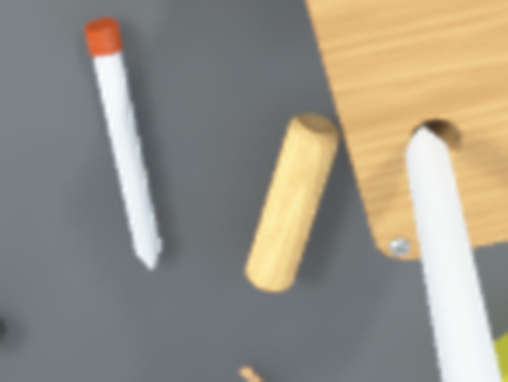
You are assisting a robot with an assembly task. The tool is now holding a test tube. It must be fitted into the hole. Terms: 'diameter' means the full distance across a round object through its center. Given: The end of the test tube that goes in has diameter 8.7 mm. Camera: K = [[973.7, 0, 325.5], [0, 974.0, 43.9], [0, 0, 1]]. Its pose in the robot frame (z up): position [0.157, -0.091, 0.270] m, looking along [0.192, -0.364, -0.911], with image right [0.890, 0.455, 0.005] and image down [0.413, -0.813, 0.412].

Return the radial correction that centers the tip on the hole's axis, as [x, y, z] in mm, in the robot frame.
[5.6, -3.0, -0.6]
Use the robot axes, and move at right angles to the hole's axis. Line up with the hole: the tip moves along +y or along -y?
-y
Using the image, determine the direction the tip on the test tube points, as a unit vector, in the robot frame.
[-0.06, 0.07, -1.00]
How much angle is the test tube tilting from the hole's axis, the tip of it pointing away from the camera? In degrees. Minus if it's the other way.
0.0
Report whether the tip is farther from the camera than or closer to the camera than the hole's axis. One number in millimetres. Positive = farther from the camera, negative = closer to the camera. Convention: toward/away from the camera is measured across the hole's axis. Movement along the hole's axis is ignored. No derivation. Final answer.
-5.9
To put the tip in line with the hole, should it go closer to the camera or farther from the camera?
farther
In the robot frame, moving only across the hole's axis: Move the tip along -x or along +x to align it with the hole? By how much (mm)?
5.6 mm +x
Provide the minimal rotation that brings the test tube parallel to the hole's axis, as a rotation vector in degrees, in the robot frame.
[0, 0, 0]
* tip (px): (422, 132)
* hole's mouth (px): (435, 141)
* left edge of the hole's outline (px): (411, 146)
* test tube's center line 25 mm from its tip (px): (437, 207)
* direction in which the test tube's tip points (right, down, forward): [-0.03, -0.49, 0.87]
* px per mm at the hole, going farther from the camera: 3.7
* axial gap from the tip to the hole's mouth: 4.1 mm
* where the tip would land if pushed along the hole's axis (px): (420, 121)
